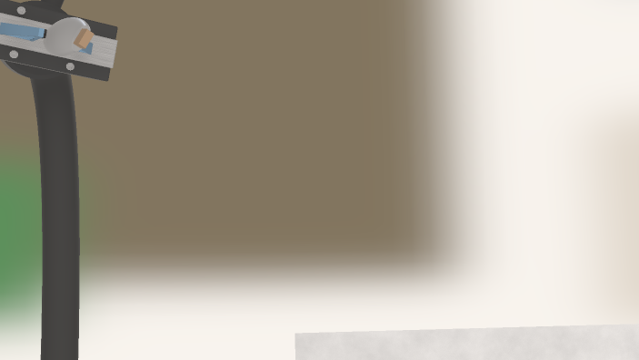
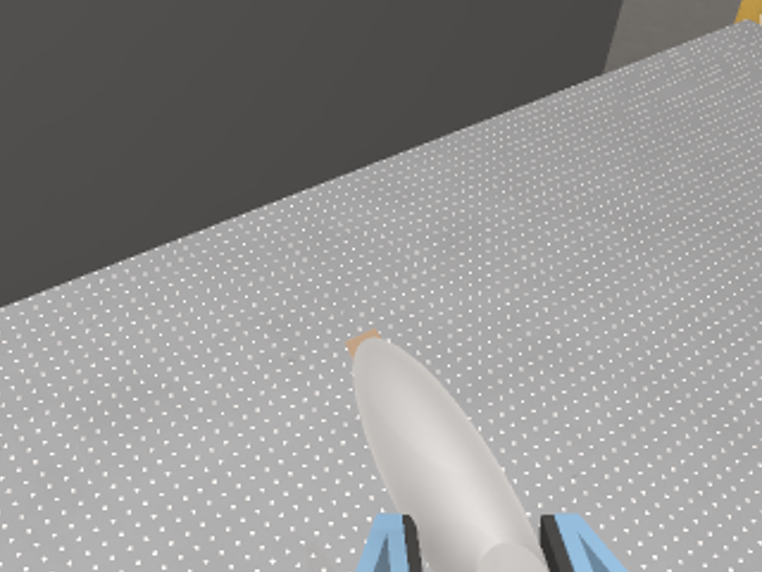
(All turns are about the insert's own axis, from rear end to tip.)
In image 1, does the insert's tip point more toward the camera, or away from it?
toward

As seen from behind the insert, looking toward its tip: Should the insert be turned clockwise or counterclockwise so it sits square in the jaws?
clockwise

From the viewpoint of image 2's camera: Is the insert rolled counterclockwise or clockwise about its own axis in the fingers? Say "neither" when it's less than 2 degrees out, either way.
counterclockwise

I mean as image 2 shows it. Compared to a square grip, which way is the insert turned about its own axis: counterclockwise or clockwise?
counterclockwise
